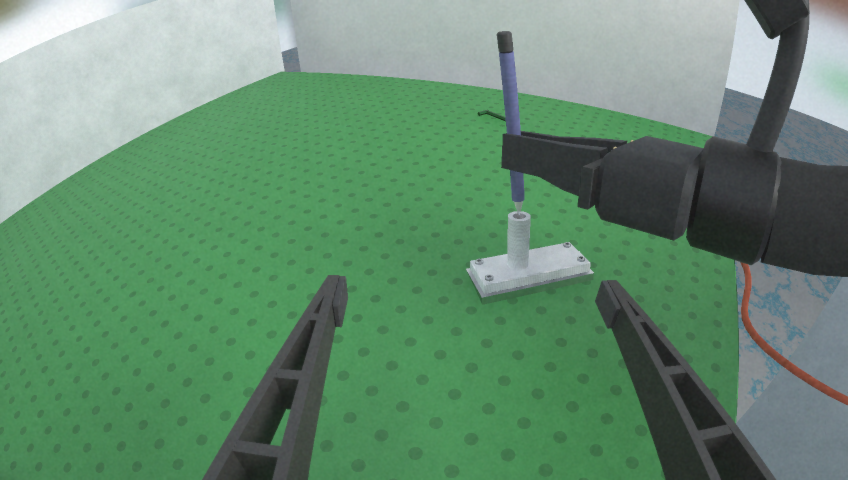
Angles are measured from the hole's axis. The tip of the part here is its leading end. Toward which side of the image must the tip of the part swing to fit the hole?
Left

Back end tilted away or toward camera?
toward

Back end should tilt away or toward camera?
away

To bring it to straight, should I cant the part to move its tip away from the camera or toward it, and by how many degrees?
Tip toward the camera, 6°
